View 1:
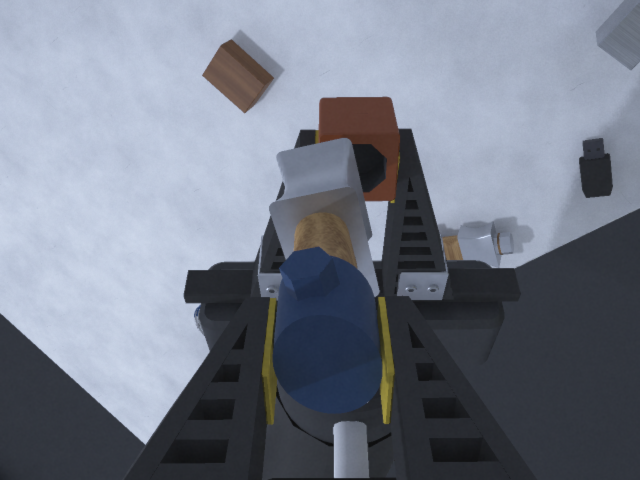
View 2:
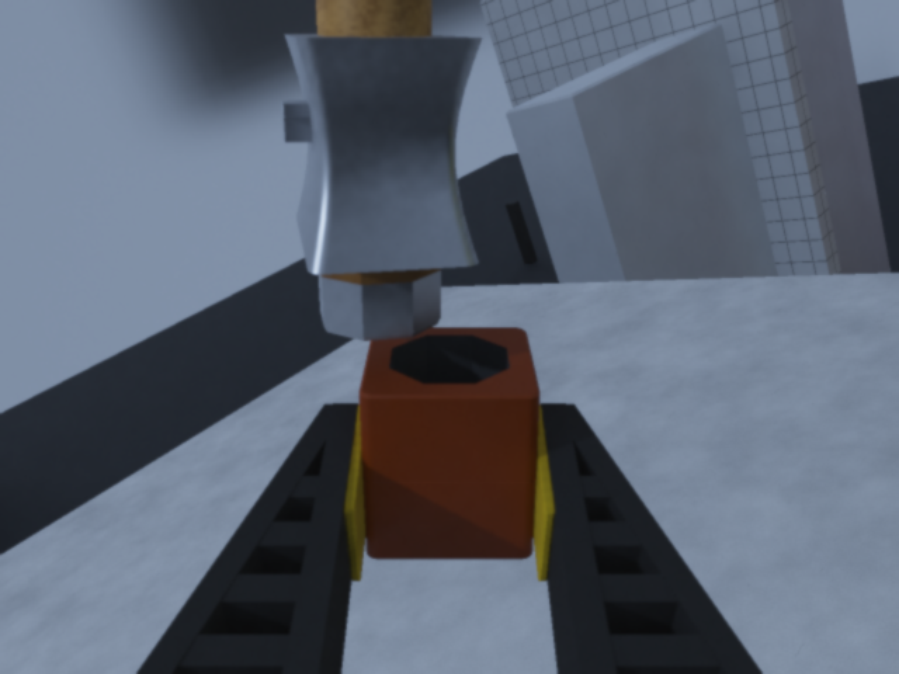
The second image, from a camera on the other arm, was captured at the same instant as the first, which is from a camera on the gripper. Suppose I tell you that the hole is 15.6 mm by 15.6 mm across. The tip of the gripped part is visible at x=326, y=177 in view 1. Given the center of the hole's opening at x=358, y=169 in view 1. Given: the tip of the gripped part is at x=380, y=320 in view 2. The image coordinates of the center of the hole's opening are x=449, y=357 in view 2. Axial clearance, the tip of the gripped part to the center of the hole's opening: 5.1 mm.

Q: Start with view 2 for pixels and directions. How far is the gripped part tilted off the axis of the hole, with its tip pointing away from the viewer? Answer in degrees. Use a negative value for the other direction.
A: -2
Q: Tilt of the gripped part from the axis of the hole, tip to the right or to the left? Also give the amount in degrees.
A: 0°
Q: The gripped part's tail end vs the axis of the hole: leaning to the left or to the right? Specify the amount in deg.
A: 0°
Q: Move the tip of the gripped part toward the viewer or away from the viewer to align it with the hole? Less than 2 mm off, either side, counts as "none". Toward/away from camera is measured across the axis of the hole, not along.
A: none
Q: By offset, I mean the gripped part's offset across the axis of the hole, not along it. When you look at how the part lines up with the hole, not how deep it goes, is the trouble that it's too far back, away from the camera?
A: Yes
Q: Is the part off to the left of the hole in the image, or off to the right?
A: It's off to the left.
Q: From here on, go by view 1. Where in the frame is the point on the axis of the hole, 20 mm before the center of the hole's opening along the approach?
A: x=361, y=209
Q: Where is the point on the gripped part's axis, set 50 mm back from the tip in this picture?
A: x=327, y=296
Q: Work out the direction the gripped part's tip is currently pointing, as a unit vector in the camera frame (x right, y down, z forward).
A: [0.00, -0.57, 0.82]
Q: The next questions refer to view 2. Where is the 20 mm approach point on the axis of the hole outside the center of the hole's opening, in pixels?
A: x=449, y=208
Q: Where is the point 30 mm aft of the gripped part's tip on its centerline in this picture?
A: x=373, y=78
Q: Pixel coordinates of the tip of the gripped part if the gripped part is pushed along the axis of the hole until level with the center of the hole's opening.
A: x=381, y=356
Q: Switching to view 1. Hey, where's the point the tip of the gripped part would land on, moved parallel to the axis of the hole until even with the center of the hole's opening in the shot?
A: x=326, y=167
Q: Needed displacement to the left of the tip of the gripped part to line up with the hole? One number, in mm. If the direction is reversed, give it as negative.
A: -9.0
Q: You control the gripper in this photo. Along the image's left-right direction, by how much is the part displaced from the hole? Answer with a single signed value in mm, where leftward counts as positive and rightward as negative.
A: +9.0 mm
